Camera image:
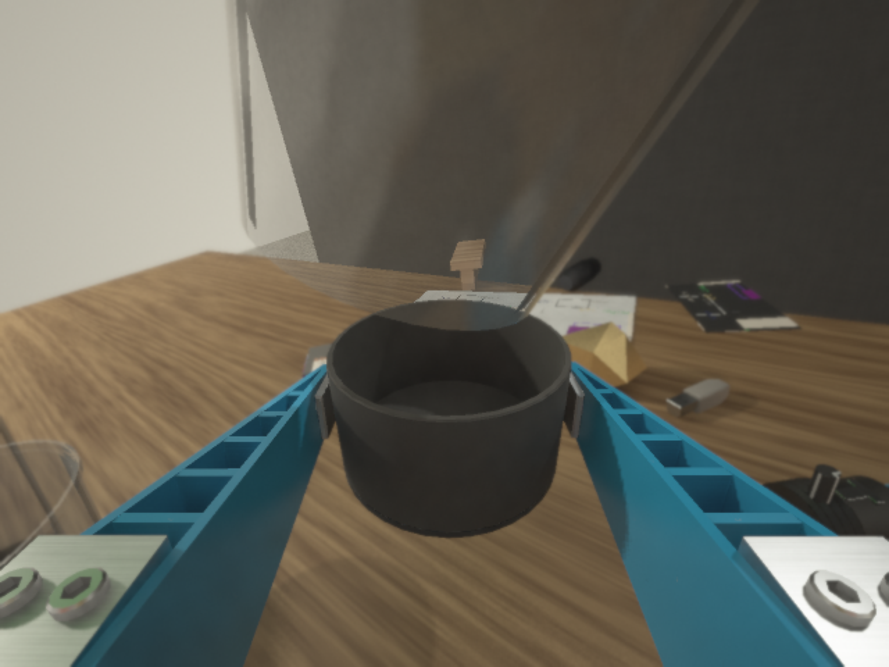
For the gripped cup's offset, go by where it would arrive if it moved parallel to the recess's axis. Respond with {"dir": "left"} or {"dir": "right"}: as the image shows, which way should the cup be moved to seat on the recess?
{"dir": "right"}

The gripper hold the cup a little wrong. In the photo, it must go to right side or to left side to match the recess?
Right side

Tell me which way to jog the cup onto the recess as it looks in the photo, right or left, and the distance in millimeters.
Right, 9.2 millimeters

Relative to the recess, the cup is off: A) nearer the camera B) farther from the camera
A

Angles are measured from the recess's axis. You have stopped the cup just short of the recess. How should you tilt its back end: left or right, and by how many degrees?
Left, 20°

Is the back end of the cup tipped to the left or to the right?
right

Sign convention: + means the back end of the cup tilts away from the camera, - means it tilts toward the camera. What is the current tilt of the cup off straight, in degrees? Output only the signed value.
-7
